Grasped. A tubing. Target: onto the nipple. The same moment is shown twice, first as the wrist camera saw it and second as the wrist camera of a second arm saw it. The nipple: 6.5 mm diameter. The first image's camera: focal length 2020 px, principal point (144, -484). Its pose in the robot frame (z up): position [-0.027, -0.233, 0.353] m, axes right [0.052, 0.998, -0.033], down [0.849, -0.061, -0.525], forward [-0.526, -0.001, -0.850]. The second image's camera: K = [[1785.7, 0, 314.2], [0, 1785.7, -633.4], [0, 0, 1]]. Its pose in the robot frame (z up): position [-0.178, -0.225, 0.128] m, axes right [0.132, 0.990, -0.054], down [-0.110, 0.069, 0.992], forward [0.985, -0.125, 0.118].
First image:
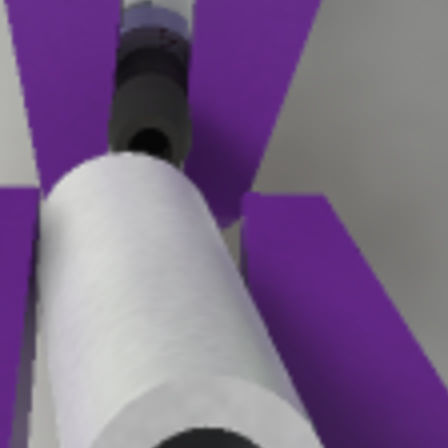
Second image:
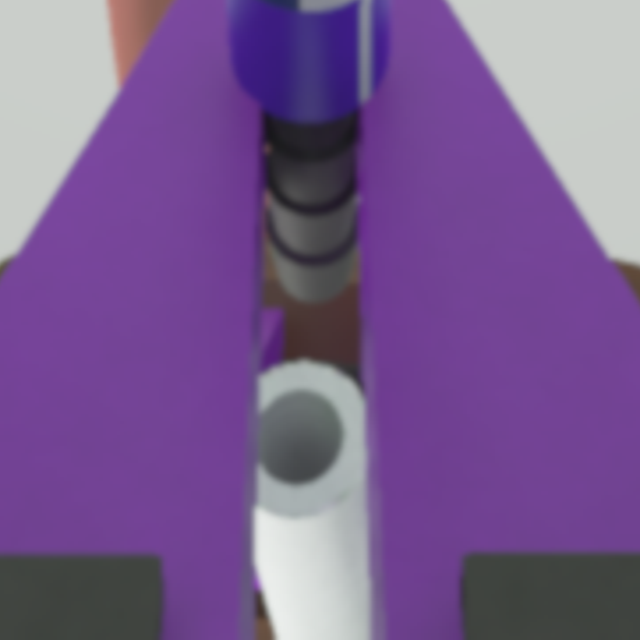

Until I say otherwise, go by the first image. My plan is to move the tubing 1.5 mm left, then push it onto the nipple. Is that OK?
No. That move goes the wrong way. Swing the tubing's back end 6° left, pivoting on its leading end. Move the tubing 1.5 mm right. Then guide it straight on.
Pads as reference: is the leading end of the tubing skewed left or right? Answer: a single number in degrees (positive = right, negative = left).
-6
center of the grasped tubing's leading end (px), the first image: (123, 244)
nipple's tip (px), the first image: (149, 150)
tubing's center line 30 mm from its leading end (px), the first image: (180, 429)
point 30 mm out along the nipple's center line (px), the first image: (148, 272)
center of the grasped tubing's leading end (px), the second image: (298, 436)
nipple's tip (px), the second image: (314, 265)
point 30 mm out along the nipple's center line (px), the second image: (319, 478)
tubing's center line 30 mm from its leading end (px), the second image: (341, 612)
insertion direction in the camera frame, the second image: [-0.01, -0.83, -0.56]
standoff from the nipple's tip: 23.9 mm
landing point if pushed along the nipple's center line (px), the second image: (292, 262)
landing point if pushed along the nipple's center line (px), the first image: (128, 151)
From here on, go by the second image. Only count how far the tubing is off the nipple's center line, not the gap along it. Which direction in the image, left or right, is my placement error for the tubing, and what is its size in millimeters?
Left, 1.5 mm
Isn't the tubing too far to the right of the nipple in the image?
No
